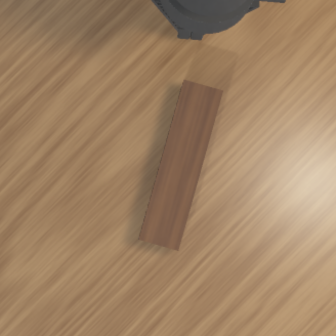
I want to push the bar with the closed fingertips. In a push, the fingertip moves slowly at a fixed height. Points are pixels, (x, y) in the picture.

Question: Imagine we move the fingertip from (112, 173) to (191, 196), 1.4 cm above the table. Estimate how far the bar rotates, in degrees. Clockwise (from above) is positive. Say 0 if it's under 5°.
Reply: -34
